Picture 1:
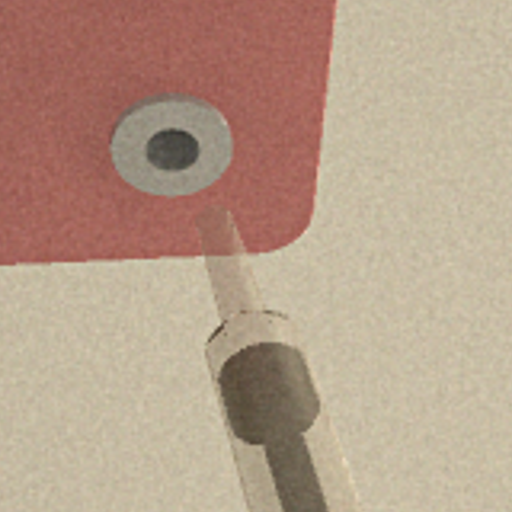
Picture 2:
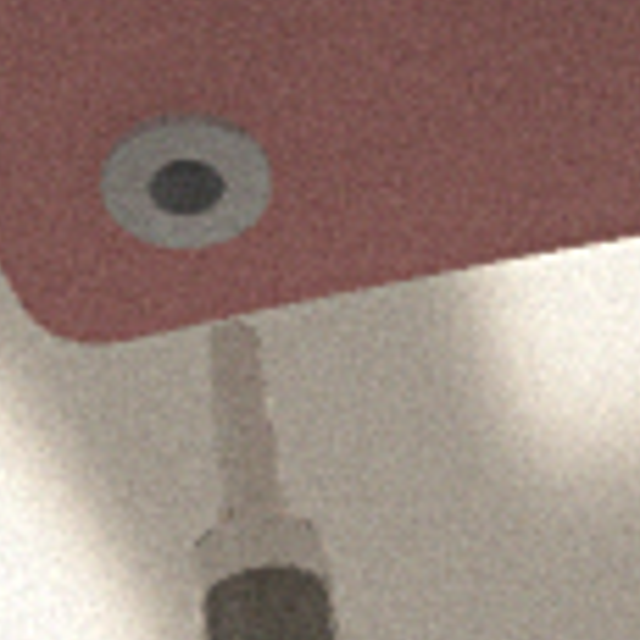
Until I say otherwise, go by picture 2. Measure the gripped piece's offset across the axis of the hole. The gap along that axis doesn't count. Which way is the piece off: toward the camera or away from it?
Away from the camera, 2.3 mm.
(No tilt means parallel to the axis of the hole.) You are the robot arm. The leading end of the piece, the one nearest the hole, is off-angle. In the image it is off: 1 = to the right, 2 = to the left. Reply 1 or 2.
2
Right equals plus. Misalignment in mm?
3.9 mm
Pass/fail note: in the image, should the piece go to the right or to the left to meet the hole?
To the left
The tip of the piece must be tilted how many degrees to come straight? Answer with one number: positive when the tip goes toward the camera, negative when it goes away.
-3.6°
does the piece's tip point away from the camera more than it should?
no
